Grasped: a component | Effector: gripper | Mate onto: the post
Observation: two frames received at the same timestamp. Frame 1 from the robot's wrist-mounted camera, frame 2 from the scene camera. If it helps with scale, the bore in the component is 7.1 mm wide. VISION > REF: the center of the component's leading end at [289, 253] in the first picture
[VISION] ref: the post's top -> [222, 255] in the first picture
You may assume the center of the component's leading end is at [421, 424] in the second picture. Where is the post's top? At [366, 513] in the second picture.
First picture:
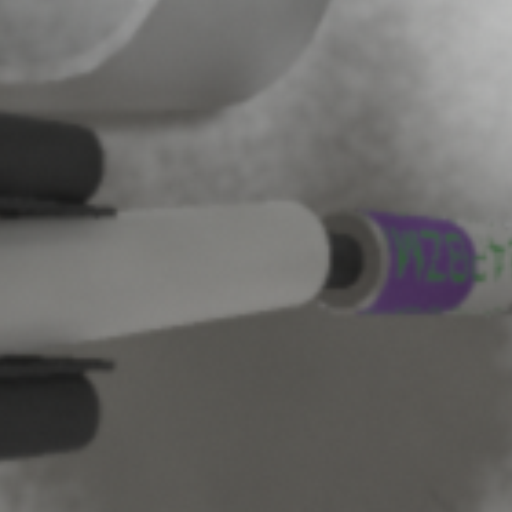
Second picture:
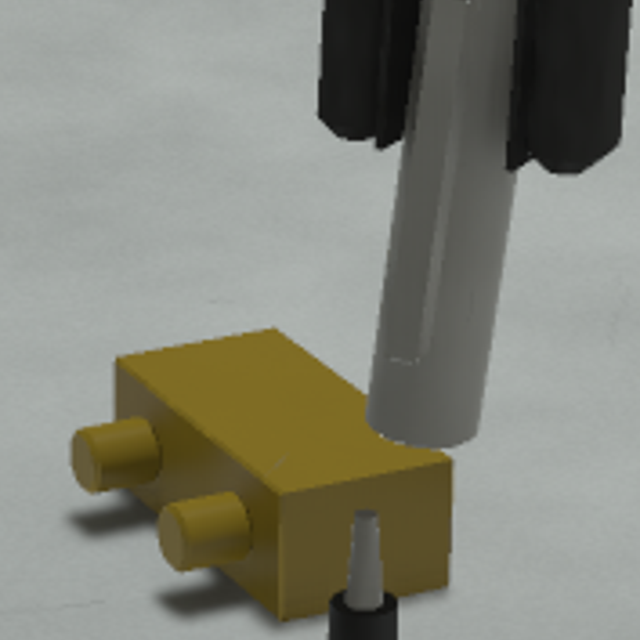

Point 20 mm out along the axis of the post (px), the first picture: [60, 247]
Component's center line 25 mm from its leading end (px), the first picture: [72, 278]
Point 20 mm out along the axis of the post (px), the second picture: [372, 275]
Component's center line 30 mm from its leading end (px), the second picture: [472, 75]
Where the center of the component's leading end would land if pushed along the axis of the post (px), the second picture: [420, 463]
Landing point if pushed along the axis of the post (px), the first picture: [312, 254]

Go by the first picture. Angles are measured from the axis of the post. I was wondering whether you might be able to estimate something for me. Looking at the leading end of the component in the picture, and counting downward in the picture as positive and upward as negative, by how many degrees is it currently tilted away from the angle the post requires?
-6°

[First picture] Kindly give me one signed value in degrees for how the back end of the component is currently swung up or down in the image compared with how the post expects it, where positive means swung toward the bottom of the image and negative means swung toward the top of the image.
+6°

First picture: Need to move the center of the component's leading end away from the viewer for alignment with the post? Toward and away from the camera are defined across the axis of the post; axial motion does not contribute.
Yes

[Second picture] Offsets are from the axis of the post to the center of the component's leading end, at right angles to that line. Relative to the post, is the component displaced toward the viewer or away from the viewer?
Away from the viewer

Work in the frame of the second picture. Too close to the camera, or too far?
Too far.
